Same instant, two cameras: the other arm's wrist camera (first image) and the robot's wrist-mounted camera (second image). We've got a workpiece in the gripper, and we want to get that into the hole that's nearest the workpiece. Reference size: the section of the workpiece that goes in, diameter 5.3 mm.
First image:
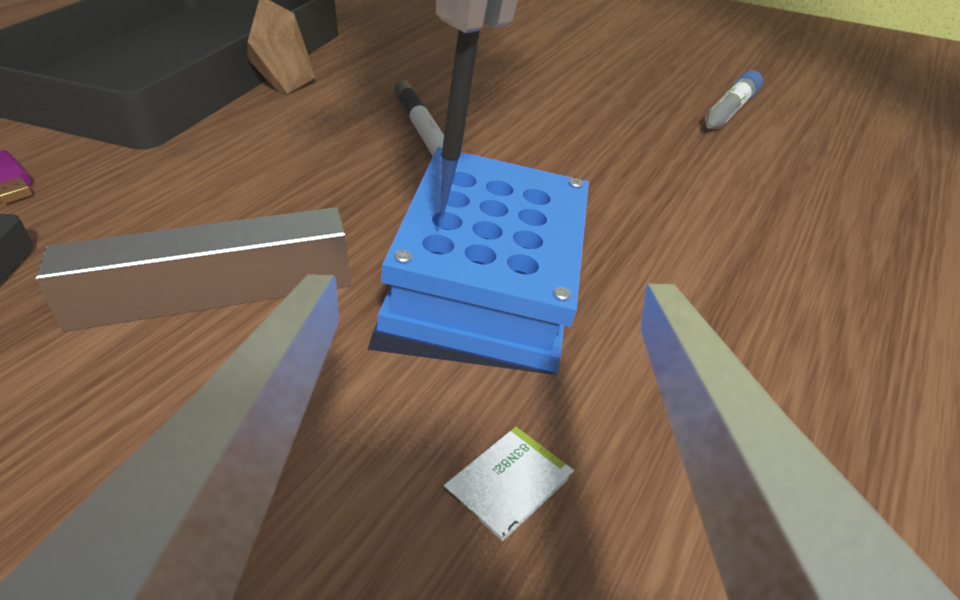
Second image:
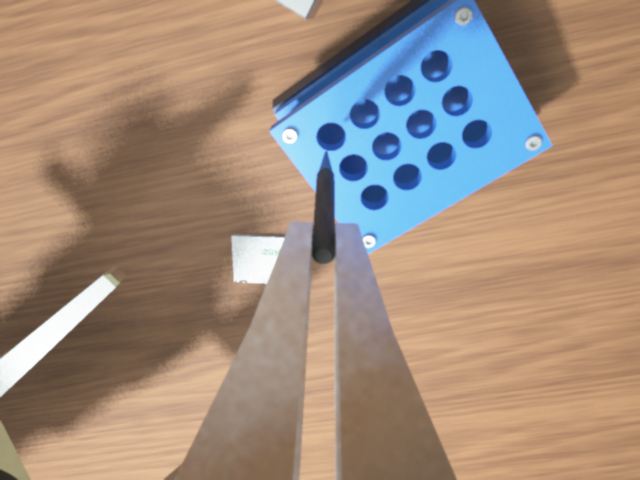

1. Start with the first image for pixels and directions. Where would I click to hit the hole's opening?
(438, 244)

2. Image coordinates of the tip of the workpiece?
(441, 216)

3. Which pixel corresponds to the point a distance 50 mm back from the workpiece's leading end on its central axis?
(463, 72)

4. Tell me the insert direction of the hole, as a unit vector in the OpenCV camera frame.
[-0.16, 0.74, 0.65]

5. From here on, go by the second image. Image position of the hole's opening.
(331, 136)

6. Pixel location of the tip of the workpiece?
(326, 152)

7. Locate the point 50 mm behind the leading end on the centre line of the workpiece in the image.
(324, 212)

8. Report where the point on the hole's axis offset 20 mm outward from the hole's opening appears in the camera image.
(331, 155)

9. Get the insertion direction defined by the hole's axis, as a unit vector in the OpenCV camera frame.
[0.02, -0.47, 0.88]

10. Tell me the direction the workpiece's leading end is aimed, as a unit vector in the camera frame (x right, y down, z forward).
[0.02, -0.47, 0.88]

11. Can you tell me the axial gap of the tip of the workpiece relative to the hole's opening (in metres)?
0.0132 m

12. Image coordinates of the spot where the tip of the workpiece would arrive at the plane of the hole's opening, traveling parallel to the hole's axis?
(326, 140)

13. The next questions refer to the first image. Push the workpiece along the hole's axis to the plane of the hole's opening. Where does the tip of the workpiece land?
(437, 248)

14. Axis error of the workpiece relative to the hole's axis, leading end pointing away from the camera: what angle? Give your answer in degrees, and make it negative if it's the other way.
0

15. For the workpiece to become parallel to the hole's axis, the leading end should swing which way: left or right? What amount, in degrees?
0 deg

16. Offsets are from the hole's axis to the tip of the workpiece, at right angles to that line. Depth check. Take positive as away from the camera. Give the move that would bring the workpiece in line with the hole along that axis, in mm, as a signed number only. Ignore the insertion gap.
+2.2

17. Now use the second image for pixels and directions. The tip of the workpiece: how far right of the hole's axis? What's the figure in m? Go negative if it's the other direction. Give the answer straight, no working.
-0.0017
